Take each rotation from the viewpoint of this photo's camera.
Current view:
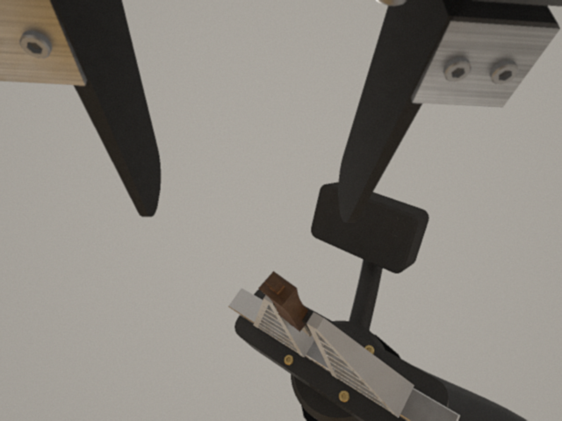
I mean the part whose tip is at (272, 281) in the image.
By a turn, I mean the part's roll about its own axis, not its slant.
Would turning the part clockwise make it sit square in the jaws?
No
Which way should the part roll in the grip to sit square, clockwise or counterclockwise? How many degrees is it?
Counterclockwise, 7.3 deg
